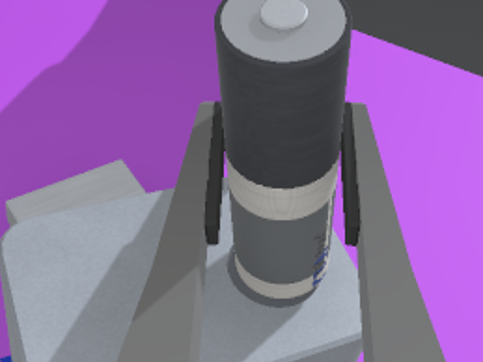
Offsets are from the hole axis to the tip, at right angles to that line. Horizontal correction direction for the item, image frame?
left
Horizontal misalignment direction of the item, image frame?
right
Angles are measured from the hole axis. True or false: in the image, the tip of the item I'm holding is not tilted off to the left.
True
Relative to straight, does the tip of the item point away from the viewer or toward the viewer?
away
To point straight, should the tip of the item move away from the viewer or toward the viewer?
toward
